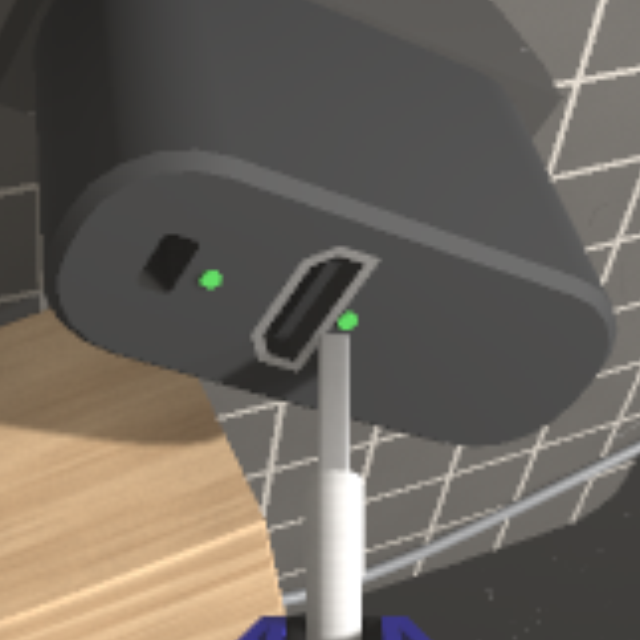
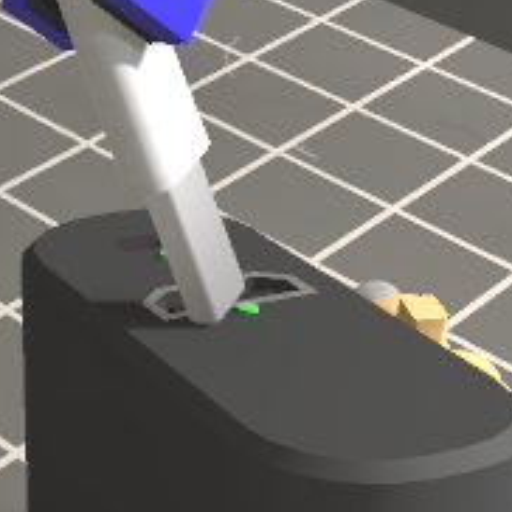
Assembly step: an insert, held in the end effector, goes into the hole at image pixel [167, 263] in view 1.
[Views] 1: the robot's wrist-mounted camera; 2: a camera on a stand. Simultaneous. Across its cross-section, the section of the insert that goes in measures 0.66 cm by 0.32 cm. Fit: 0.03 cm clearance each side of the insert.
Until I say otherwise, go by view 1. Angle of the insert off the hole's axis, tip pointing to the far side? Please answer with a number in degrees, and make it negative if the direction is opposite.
-16
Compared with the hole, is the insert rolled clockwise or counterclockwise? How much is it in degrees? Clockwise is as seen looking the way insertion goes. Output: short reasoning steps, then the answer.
Across its tip, its midline runs from [318, 348] to [349, 348]
Matched to the hole, that would run from [320, 344] to [347, 352]
So it's rolled about 32° counterclockwise
=> Counterclockwise, 32°
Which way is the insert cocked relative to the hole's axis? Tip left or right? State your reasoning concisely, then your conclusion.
Tip at [333, 348]
30 mm back along its center line: [333, 626]
If it were straight, that would be at [396, 579]
The difference has a component of 68.6 px left
At about 10.91 px/mm, that's 68.6 / 10.91 = 6.3 mm
Its back end leans asin(6.3 / 30) = 12° that way, so its tip points right
=> Right
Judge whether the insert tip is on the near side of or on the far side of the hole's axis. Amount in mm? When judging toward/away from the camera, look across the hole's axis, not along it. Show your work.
View 1: tip at [333, 348], hole at [167, 263]
View 2: tip at [218, 304], hole at [148, 241]
Let g be the gap along the axis, d the offset away from view 1's camera, and s the offset to the right in view 1
s ≈ 14.5 mm
In view 1 it looks 11.2 mm out along the axis: 0.66 g + 0.75 d - 0.06 s = 11.2
In view 2 it looks -6.1 mm out along the axis: 0.93 g - 0.33 d - 0.16 s = -6.1
Solving: g = 1.3 mm, d = 15.0 mm
=> Far side, 15.0 mm
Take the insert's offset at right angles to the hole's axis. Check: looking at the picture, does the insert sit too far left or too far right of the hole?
Too far right
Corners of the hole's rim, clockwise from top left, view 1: [166, 231], [202, 243], [168, 295], [133, 284]
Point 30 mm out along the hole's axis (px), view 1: [204, 501]
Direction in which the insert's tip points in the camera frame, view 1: [0.00, -0.80, 0.59]
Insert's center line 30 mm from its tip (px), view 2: [119, 38]
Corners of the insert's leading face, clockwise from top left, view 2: [219, 283], [248, 285], [217, 325], [188, 323]
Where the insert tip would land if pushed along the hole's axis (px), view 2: [218, 315]
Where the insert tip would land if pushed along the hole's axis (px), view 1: [331, 340]
